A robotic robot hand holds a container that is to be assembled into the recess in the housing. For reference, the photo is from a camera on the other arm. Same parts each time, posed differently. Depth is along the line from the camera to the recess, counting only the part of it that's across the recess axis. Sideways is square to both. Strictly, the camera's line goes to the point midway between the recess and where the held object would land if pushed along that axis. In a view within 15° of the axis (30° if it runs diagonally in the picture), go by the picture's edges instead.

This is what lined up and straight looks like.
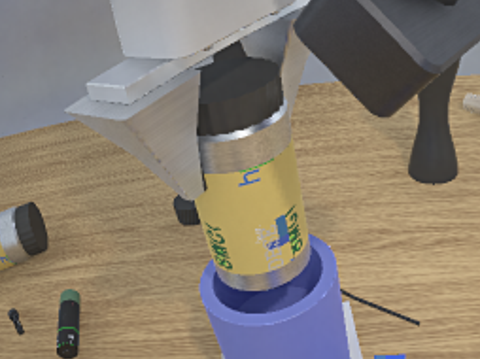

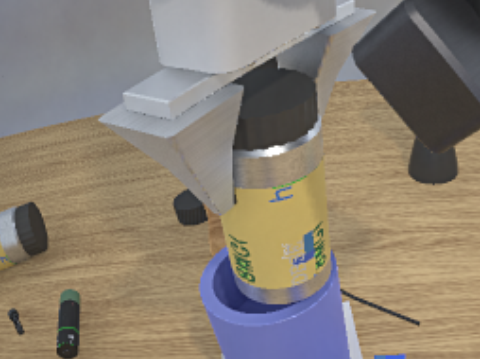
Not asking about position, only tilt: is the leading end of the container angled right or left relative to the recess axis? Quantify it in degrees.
Left, 3 degrees

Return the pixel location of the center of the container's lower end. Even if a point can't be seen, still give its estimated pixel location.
[283, 272]

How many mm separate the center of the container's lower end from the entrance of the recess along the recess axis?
3.6 mm

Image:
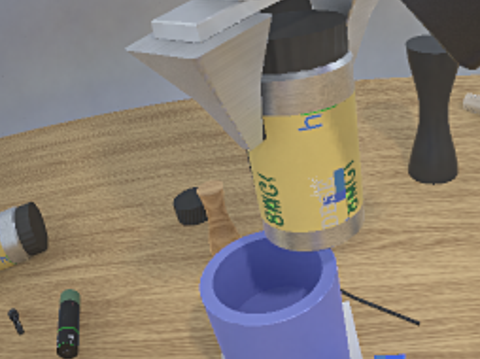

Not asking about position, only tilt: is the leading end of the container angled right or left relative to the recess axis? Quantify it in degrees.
Left, 1 degree

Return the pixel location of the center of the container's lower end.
[314, 224]

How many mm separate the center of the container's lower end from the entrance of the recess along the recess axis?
22.3 mm

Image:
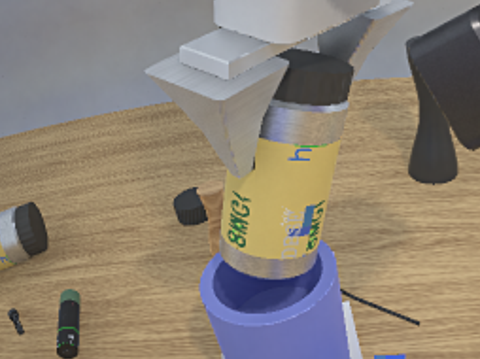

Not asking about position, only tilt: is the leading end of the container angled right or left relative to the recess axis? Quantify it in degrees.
Left, 19 degrees

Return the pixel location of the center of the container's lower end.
[267, 255]

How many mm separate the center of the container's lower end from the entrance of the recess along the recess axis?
10.5 mm

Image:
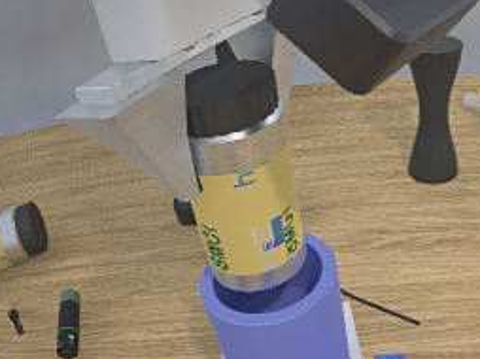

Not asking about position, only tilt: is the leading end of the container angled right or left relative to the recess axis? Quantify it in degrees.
0 degrees

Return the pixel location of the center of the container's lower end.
[259, 261]

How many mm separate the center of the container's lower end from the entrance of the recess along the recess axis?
6.0 mm

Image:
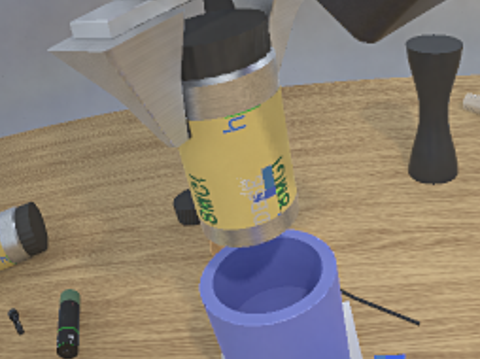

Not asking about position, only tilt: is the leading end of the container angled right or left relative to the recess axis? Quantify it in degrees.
0 degrees

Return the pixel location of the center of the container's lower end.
[251, 218]

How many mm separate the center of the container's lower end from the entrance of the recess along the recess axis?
25.5 mm

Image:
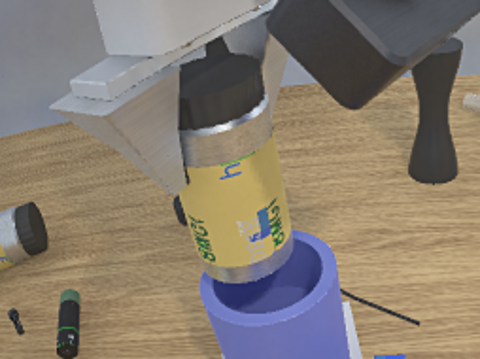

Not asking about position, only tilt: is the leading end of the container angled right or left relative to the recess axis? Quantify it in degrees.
0 degrees

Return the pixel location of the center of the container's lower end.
[247, 253]

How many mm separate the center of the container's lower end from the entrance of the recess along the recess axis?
8.1 mm

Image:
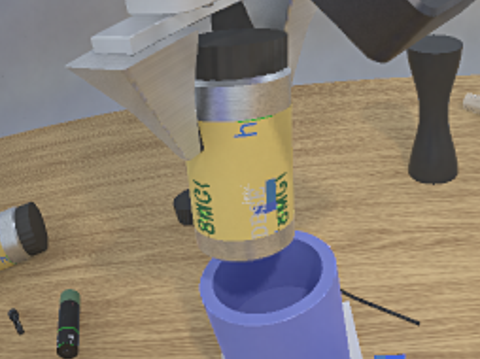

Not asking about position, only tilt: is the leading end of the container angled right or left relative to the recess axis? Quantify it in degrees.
Left, 8 degrees

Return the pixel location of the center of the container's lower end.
[246, 239]

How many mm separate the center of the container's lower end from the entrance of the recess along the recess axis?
19.0 mm
